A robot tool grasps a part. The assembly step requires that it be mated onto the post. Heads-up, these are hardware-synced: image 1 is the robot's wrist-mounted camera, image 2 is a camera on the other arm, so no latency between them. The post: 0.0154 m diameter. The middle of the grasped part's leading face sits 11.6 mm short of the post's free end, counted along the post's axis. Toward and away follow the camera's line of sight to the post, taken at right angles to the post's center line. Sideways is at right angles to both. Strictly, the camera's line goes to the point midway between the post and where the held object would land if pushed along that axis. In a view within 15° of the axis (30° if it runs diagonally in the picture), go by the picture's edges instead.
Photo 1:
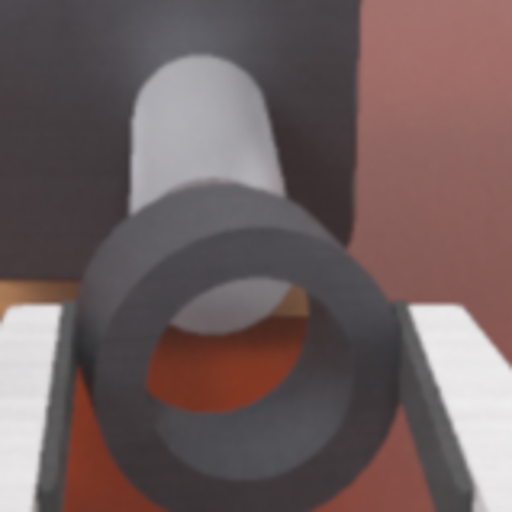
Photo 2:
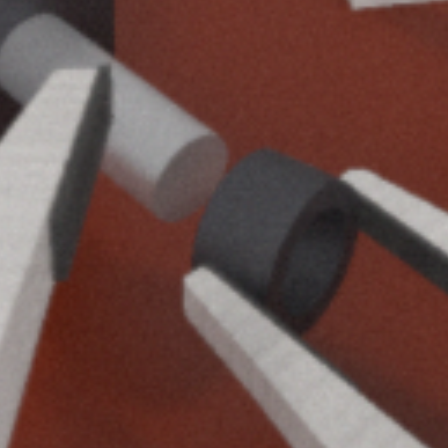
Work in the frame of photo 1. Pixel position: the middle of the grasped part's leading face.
(214, 322)

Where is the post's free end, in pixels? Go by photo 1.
(212, 256)

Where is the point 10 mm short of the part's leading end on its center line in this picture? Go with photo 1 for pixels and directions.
(241, 364)

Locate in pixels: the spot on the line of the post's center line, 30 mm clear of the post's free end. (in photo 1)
(226, 412)

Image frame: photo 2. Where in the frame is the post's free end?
(190, 178)

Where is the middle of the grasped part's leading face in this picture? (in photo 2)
(240, 225)

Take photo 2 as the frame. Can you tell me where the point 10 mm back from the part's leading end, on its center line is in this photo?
(295, 251)

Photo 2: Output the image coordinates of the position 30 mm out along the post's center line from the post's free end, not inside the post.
(331, 288)

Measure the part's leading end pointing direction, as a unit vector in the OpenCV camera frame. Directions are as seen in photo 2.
[-0.81, -0.25, 0.54]

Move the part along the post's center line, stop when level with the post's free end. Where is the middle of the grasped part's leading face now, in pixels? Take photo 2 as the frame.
(189, 184)

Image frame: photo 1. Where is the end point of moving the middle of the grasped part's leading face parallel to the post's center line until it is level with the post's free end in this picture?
(210, 268)

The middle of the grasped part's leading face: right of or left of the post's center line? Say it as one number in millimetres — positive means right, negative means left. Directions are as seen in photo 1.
-0.3

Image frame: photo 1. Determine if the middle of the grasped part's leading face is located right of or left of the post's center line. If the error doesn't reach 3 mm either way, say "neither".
neither

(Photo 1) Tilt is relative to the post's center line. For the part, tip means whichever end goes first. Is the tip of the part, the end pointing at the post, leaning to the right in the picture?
No

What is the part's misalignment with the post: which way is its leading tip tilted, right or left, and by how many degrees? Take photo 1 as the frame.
Left, 10.4 degrees

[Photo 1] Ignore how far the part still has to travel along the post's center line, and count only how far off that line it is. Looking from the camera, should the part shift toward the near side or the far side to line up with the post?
Near side

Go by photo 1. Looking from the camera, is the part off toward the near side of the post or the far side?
Far side

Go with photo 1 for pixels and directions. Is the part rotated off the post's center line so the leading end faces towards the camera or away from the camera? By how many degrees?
4.1° away
